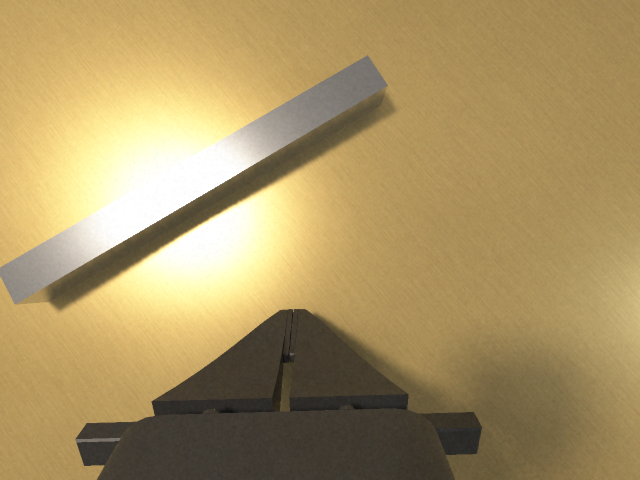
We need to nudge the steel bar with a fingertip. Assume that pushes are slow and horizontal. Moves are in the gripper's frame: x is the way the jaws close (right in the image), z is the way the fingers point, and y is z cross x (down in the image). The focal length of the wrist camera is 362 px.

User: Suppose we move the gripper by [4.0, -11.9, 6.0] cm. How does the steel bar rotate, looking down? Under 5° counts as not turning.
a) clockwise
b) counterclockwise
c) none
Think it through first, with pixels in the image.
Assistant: The push goes from [293, 312] to [372, 24].
In the image, it goes mostly up.
The center of mass is at [205, 180].
The push's line passes right of the center of mass.
Pushing up, right of the center of mass, turns it counterclockwise.
Answer: b

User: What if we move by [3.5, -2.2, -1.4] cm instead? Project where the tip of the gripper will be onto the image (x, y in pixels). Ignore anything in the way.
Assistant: [383, 280]

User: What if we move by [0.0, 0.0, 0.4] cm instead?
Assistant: [293, 308]
